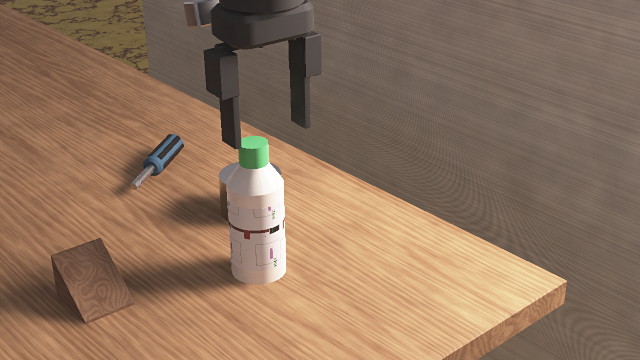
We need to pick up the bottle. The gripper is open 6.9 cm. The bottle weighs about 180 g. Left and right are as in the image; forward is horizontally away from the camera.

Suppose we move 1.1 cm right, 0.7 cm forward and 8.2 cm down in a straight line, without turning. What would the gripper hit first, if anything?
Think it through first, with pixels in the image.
Path of the gripper's tip: (267, 134) to (282, 207)
Height above the table: 14.2 cm to 6.0 cm
After 2.4 cm, a finger hits the bottle at (241, 165).
Answer: The bottle
